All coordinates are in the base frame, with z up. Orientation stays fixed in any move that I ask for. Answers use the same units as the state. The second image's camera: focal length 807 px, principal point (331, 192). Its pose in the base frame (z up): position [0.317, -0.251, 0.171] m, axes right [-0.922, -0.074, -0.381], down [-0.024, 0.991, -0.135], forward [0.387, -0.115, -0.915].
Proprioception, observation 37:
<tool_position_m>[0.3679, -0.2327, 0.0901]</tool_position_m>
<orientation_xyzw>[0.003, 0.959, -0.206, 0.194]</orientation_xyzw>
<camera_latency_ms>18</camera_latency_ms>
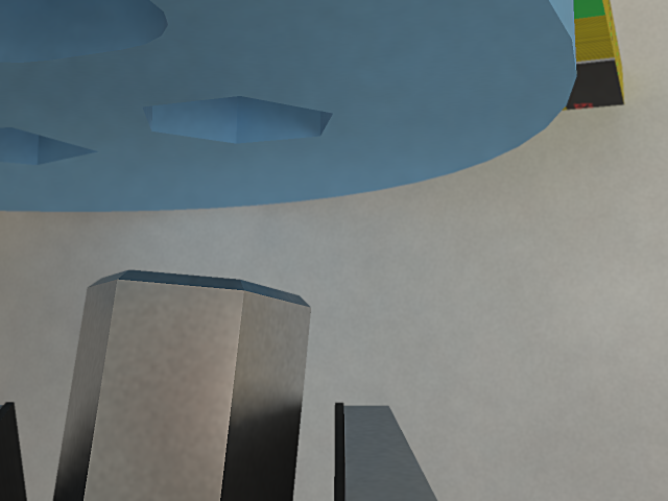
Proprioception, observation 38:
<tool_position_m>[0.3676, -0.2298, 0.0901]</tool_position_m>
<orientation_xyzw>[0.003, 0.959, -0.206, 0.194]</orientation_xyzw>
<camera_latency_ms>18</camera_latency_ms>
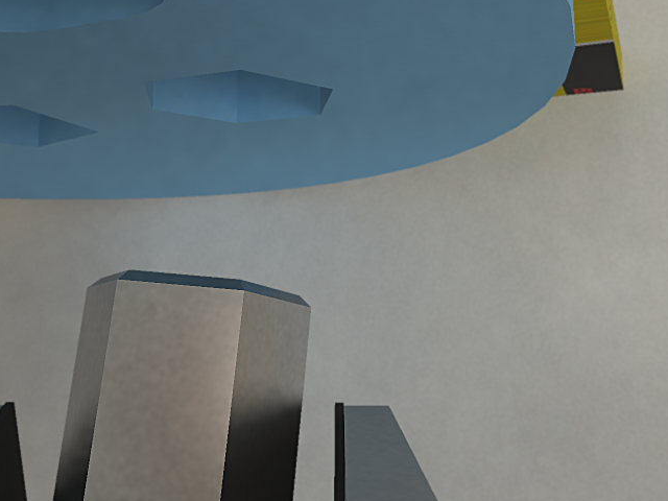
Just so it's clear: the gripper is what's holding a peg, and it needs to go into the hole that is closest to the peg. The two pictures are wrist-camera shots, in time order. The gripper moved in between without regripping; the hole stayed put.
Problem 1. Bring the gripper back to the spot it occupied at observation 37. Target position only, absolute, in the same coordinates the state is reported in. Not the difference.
[0.3679, -0.2327, 0.0901]
